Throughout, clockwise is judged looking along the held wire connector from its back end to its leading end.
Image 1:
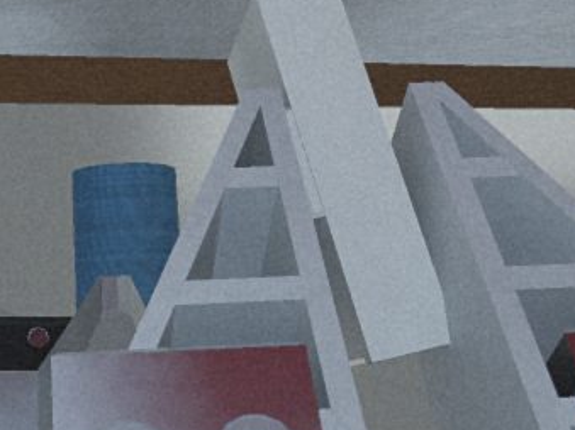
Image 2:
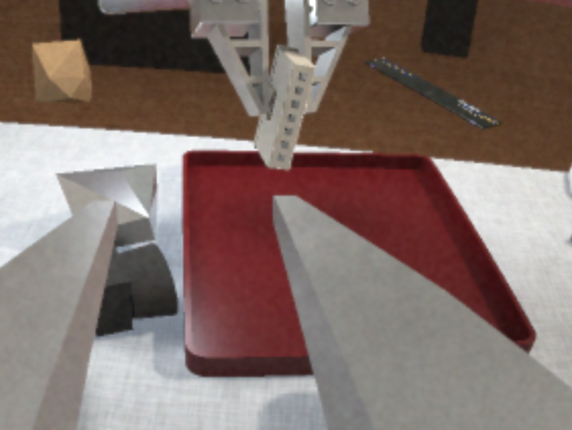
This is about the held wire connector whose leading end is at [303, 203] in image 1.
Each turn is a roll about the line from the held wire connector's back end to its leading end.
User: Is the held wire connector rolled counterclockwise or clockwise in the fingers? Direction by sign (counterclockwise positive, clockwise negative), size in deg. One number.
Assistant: 11
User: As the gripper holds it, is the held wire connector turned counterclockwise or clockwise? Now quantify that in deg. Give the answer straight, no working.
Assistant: counterclockwise, 11 degrees
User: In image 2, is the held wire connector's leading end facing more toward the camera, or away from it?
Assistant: toward
